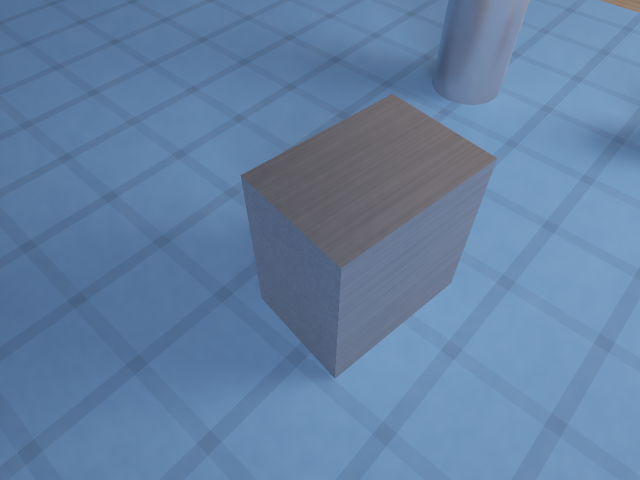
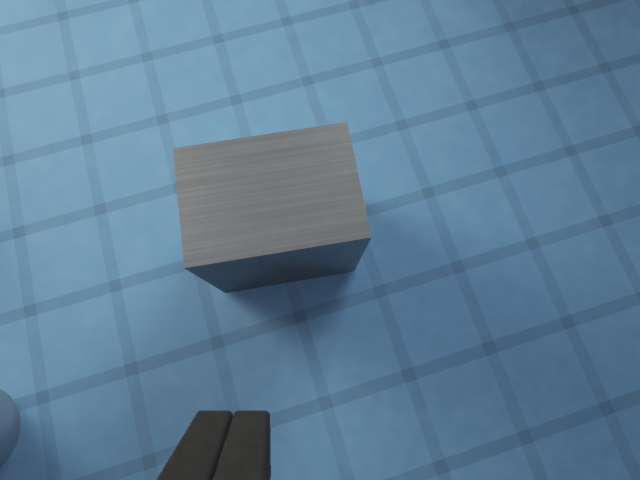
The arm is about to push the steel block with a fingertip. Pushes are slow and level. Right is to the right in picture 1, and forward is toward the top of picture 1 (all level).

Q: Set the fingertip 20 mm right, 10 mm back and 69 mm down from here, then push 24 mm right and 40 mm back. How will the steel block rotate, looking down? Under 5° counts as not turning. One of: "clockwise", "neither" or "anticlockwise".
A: clockwise

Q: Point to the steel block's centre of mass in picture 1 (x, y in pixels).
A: [363, 238]
